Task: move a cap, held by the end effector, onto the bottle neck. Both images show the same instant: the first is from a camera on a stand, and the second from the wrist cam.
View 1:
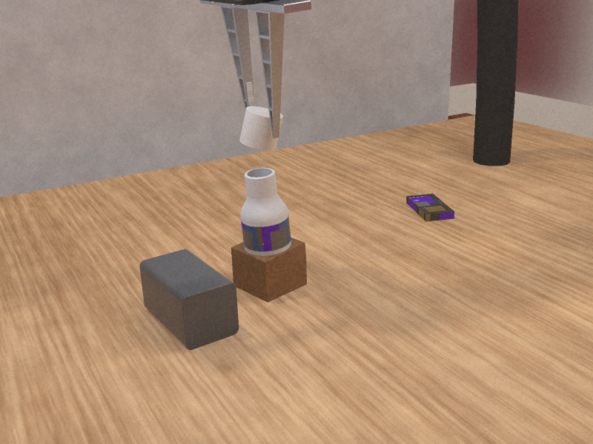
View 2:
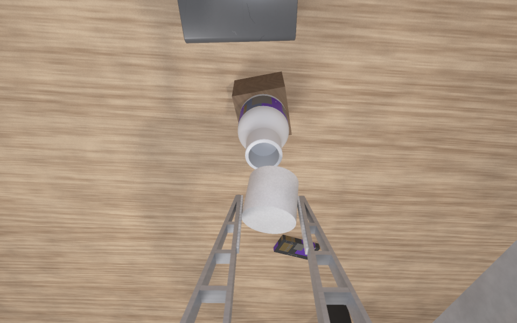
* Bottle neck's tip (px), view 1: (259, 172)
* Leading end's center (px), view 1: (257, 144)
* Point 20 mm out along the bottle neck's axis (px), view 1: (256, 149)
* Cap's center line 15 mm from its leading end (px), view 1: (261, 126)
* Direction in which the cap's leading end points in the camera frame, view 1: [-0.23, 0.90, 0.37]
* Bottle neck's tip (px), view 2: (263, 156)
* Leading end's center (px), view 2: (273, 181)
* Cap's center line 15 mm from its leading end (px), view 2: (271, 202)
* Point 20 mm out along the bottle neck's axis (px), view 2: (264, 173)
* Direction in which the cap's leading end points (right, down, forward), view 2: [0.14, -0.75, 0.65]
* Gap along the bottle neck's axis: 22 mm
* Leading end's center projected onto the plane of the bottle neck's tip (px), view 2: (272, 161)
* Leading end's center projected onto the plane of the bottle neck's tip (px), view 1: (260, 169)
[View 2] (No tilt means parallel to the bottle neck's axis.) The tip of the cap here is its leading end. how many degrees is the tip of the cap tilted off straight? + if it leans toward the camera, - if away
+16°
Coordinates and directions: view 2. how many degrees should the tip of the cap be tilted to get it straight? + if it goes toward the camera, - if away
-16°
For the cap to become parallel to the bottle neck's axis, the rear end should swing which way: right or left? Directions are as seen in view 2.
Right
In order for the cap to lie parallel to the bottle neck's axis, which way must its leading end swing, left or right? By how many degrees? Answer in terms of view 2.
9° left
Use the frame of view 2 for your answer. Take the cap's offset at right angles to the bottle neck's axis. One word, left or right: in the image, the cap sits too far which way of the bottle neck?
right
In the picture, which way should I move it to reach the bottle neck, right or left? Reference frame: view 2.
left
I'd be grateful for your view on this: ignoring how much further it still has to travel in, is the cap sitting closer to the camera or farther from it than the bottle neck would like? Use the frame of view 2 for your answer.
farther
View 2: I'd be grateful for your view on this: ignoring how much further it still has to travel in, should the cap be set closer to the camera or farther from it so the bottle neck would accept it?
closer
